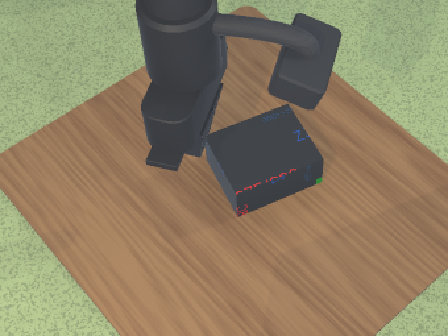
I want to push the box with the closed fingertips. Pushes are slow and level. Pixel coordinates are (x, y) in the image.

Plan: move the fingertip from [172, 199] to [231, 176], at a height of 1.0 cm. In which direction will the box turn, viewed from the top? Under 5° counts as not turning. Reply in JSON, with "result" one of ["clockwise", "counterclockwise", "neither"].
{"result": "neither"}
